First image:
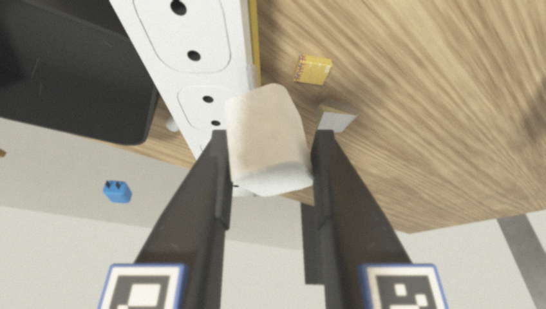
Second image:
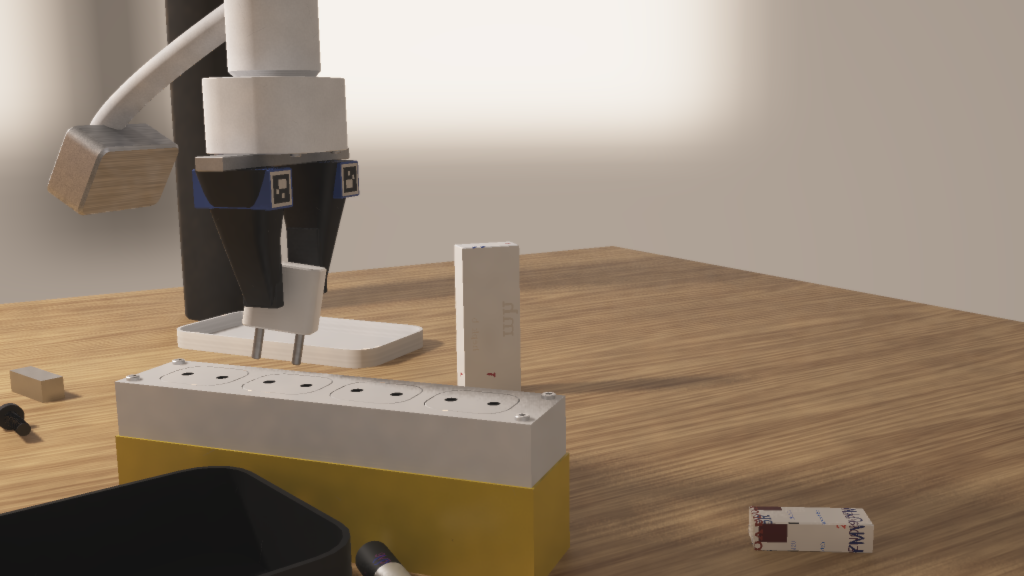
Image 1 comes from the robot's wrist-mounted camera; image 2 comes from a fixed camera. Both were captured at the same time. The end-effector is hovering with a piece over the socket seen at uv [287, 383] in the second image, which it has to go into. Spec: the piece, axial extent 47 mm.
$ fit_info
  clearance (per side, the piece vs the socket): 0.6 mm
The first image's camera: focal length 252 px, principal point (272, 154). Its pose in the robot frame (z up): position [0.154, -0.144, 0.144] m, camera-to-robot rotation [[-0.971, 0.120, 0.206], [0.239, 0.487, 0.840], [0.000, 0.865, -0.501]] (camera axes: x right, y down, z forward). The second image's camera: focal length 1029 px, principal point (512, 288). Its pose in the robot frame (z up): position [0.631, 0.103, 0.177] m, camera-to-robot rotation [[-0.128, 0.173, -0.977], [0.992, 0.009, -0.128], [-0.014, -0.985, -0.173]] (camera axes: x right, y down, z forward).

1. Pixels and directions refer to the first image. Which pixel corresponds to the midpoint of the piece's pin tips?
(259, 80)
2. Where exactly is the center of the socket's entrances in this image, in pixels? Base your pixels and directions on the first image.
(212, 112)
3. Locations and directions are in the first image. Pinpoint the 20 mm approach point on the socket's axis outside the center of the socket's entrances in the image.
(207, 144)
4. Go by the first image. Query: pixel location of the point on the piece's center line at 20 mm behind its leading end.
(266, 120)
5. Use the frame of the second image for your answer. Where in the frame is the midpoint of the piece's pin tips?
(275, 361)
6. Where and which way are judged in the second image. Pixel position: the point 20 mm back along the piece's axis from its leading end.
(281, 319)
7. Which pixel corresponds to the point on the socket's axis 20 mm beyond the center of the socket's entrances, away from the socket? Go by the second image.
(285, 339)
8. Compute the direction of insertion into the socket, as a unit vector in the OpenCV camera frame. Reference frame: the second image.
[0.01, 0.98, 0.17]
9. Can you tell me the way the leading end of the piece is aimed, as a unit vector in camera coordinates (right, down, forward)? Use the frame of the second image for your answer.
[-0.15, 0.99, 0.07]
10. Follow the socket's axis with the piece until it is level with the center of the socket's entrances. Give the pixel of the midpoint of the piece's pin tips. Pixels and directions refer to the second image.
(276, 365)
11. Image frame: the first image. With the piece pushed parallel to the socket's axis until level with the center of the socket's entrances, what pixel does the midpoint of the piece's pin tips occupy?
(260, 77)
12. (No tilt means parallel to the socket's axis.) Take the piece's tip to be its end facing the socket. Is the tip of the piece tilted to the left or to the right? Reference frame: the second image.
The tip is tilted to the left.
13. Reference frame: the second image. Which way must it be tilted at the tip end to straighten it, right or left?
right
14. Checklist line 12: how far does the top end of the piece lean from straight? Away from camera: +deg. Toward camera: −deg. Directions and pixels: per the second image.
4°
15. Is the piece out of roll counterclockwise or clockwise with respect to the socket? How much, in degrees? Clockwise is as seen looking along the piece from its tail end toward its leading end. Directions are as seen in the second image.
20° counterclockwise
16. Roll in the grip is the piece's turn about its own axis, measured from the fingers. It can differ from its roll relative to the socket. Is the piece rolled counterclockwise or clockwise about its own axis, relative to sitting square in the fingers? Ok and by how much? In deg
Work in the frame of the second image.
20° counterclockwise
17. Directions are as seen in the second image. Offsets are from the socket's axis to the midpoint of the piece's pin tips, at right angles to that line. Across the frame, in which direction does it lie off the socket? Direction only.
left
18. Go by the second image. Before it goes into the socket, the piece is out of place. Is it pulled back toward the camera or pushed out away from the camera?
Pushed out
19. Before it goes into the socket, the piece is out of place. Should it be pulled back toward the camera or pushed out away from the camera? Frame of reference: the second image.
Pulled back
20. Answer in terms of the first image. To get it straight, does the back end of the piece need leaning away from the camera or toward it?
Toward the camera
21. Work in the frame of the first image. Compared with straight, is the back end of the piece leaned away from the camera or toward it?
Away from the camera
